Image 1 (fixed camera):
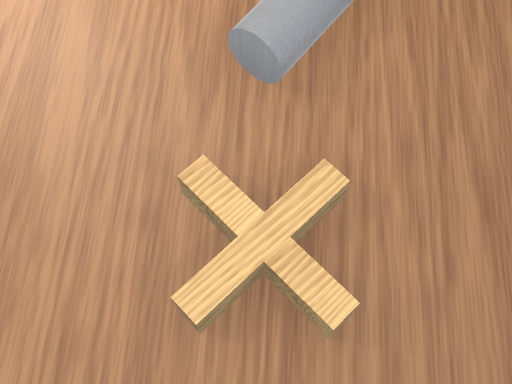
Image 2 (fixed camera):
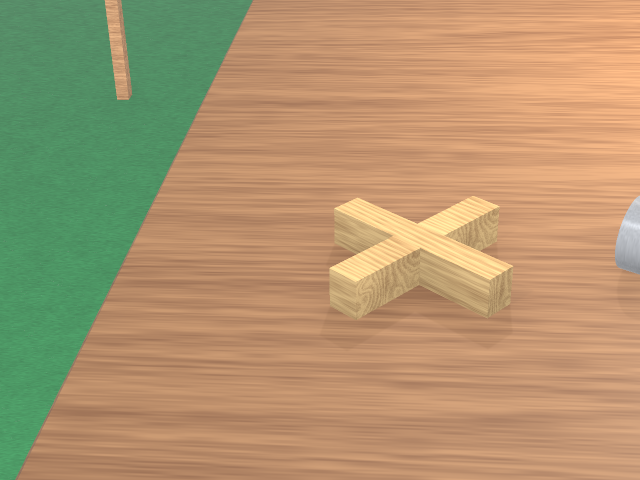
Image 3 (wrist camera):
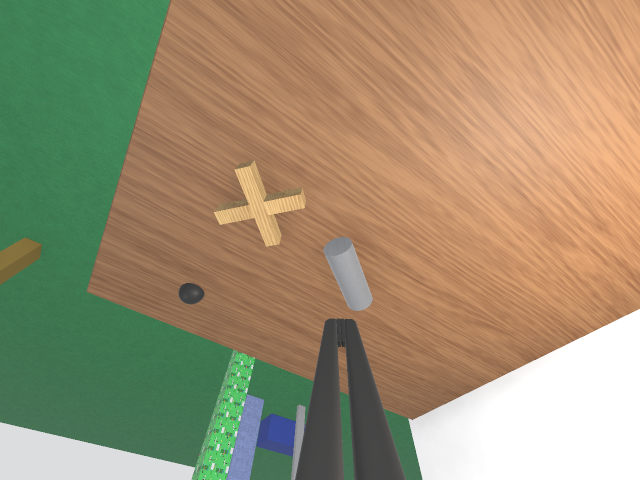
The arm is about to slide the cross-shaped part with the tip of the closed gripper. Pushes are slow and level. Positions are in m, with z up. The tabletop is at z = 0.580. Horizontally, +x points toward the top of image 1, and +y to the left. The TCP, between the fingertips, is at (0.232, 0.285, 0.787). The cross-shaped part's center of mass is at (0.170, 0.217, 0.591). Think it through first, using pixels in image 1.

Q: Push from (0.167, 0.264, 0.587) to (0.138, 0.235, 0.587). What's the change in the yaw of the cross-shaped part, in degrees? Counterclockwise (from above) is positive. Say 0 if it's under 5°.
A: Center of mass: (263, 243)
Path: (173, 250) to (228, 307)
Looking along the push, its line passes 0.035 m right of the center of mass.
Pushing on the right turns it counterclockwise.
Answer: 27
